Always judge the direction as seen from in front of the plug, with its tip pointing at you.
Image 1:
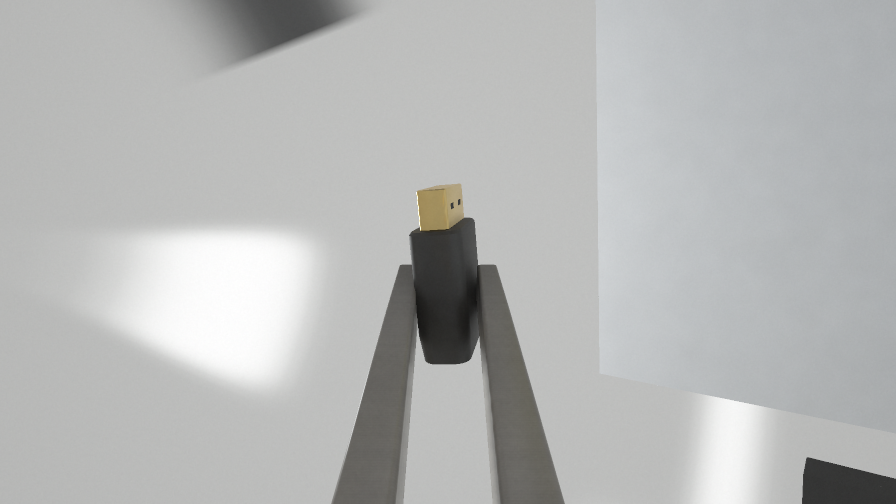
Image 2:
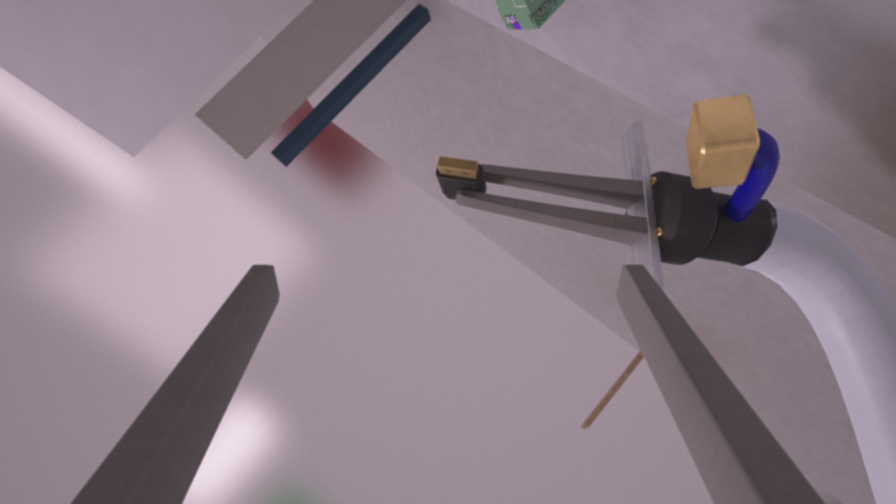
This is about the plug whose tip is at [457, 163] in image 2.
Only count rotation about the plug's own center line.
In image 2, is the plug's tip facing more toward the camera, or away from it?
toward
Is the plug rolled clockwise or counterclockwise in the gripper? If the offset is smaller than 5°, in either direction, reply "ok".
clockwise
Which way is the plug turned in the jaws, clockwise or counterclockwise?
clockwise
